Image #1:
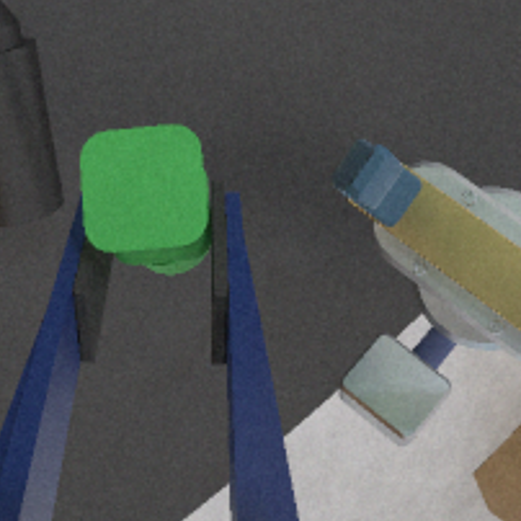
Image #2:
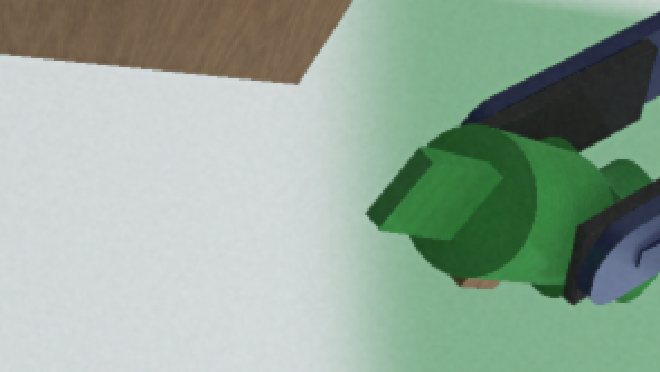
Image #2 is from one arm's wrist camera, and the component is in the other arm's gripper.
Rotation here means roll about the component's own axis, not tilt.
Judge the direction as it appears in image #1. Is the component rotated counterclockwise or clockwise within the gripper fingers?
Counterclockwise
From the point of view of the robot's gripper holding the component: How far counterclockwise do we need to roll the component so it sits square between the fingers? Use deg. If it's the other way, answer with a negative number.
-6
